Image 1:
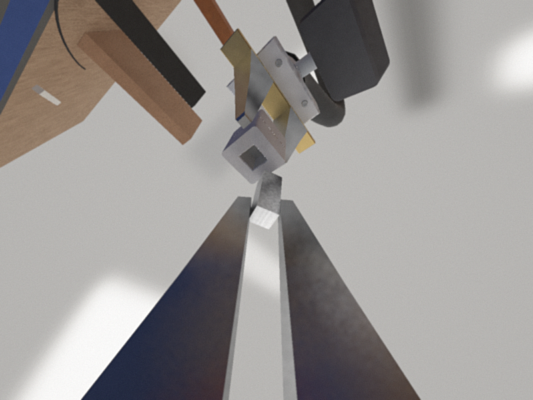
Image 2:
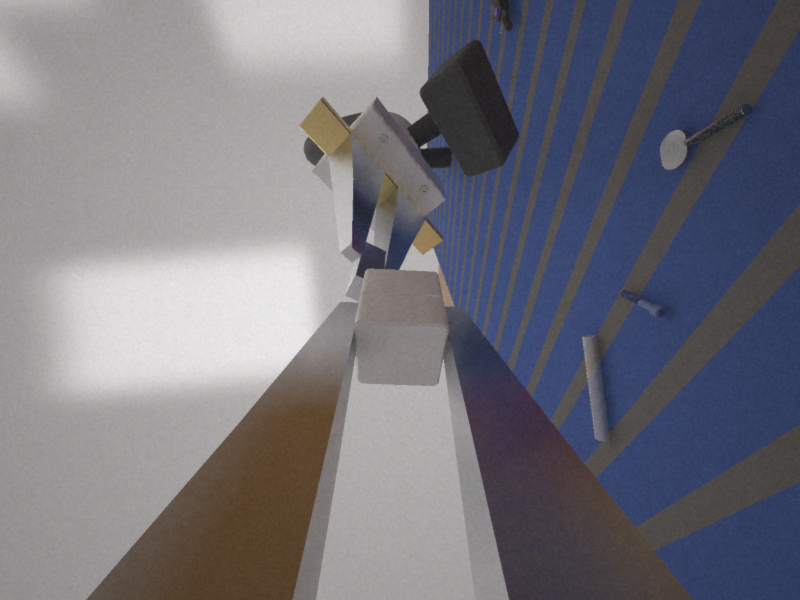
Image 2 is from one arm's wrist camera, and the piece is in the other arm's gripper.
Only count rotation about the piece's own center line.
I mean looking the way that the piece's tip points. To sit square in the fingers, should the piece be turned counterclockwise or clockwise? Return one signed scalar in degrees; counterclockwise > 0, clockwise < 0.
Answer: 20.5

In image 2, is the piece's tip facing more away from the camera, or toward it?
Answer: Toward

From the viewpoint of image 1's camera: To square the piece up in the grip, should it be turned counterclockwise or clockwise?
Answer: Counterclockwise

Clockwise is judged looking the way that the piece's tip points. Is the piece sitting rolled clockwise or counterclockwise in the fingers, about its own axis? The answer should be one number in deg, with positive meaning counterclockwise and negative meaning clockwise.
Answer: -20.5

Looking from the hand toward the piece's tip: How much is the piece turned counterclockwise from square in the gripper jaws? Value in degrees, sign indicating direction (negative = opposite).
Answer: -20.5
